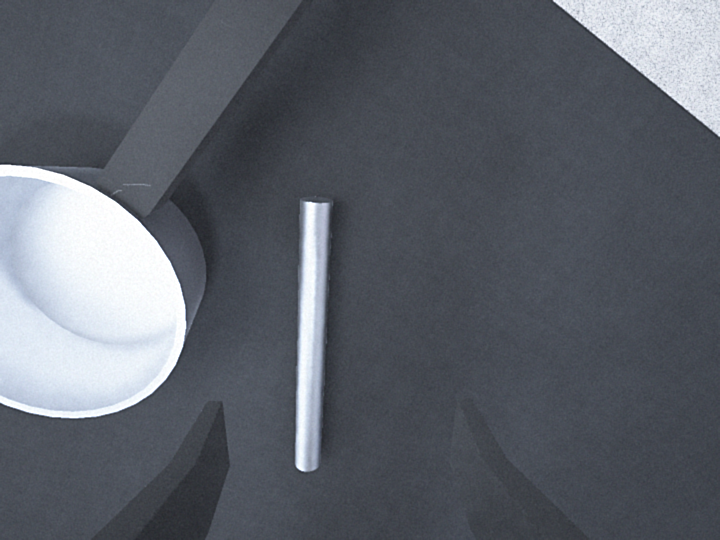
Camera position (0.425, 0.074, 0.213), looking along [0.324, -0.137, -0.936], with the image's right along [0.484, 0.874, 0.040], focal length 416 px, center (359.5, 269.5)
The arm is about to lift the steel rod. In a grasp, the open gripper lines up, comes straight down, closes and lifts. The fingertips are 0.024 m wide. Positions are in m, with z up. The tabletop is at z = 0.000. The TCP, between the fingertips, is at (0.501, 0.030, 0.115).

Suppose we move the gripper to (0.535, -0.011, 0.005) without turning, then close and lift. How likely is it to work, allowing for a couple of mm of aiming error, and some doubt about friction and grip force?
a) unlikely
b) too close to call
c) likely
c

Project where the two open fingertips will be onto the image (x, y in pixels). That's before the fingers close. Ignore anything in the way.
(251, 367) and (367, 366)

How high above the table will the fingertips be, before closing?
0.005 m
